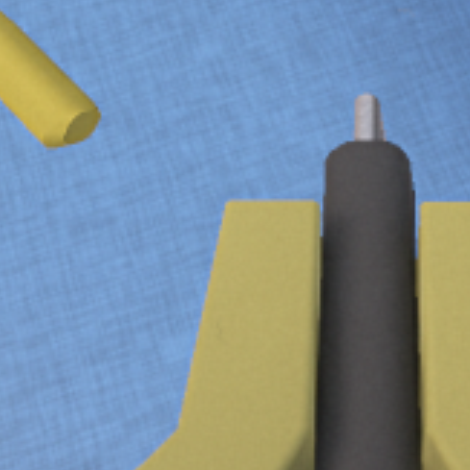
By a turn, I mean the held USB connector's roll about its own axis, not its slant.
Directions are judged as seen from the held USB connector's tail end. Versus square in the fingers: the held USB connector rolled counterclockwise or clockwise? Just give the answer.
counterclockwise
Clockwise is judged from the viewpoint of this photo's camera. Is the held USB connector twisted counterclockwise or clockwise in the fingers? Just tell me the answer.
counterclockwise
